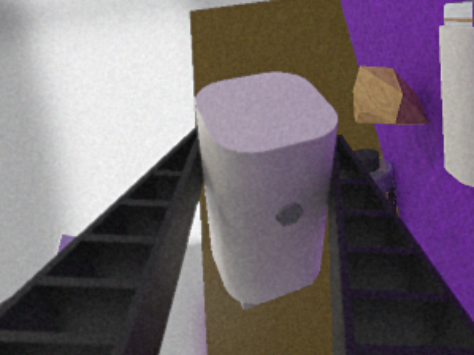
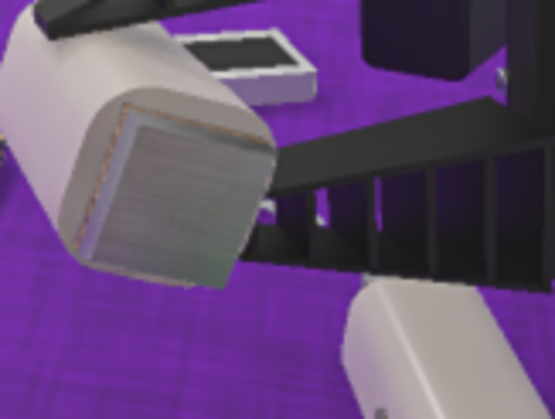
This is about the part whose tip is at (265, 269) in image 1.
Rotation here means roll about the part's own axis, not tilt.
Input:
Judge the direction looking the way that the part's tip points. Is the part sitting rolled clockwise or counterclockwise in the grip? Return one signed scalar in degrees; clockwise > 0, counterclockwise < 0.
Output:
-26
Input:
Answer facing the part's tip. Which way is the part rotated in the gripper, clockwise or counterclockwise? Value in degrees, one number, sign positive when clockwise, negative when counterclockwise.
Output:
26
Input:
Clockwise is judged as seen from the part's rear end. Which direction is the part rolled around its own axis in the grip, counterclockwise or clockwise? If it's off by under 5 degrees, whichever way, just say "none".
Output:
Counterclockwise
